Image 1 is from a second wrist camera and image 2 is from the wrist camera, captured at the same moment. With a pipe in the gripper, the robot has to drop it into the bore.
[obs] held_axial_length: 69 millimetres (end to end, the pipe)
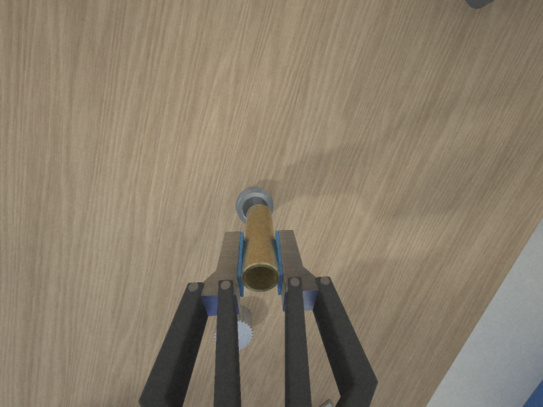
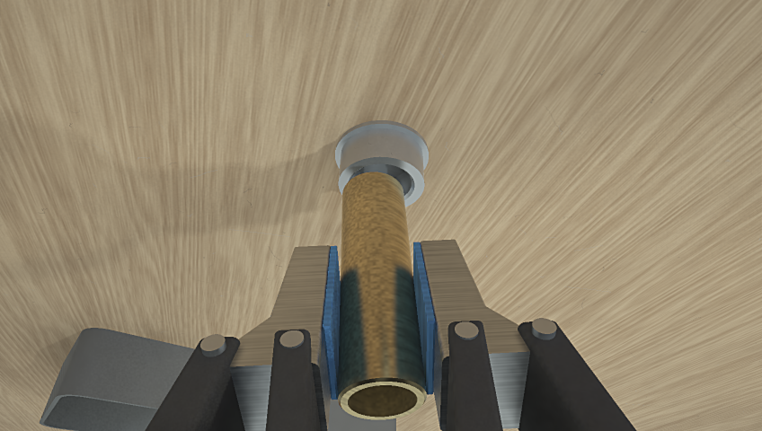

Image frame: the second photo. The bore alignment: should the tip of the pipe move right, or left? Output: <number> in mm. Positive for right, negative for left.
+2.7
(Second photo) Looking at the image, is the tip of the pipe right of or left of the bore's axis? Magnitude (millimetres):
Left, 2.7 mm
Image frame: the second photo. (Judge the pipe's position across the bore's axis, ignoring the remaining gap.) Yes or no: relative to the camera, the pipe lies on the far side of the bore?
No
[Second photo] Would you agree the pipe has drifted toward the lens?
Yes
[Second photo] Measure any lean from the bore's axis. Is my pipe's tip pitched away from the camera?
Yes.
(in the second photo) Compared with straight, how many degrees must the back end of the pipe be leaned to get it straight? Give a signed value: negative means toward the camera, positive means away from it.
+9.7°
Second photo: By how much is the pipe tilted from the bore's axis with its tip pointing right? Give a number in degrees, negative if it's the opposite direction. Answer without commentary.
-3.0
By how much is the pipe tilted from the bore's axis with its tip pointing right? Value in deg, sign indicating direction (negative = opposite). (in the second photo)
-3.0
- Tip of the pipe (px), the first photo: [259, 215]
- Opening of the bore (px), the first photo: [255, 209]
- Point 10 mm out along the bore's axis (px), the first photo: [256, 213]
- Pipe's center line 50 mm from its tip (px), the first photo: [260, 255]
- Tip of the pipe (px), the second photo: [373, 195]
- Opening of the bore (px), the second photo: [381, 186]
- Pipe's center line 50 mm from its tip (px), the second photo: [379, 328]
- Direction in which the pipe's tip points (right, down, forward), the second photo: [-0.04, -0.69, 0.72]
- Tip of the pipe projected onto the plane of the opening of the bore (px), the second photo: [373, 180]
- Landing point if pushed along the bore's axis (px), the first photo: [258, 213]
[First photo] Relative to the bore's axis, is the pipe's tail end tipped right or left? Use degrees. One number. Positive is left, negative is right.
+4.8
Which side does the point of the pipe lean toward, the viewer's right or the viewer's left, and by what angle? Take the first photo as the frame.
The viewer's right, 4.8°
